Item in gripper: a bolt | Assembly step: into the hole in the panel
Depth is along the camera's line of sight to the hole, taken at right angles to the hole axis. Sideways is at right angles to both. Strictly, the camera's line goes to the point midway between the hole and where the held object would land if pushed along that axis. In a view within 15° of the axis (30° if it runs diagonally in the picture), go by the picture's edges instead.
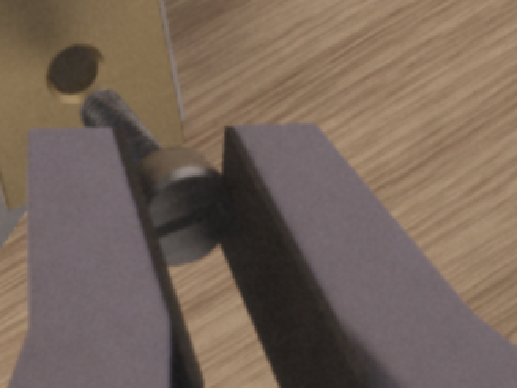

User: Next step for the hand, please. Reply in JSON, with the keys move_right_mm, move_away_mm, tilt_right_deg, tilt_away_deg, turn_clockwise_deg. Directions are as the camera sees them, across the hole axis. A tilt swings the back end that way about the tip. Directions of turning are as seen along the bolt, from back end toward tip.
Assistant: {"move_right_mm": 0.5, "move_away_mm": 0.4, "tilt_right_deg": 0, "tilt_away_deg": 0, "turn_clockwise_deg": 0}
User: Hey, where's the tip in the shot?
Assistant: x=100, y=109
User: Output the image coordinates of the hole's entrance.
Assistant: x=76, y=73
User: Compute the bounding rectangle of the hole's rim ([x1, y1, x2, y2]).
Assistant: [51, 48, 100, 98]
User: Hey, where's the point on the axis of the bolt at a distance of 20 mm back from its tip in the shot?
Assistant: x=176, y=205
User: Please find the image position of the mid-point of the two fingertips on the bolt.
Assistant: x=170, y=183
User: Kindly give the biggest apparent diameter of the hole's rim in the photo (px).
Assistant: 53 px
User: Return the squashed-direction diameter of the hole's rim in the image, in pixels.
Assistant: 45 px
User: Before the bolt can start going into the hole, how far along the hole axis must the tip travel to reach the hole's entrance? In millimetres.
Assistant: 9.6 mm
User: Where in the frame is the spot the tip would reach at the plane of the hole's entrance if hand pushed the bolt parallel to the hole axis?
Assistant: x=72, y=73
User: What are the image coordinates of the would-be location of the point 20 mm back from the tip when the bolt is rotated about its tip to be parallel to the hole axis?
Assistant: x=176, y=205
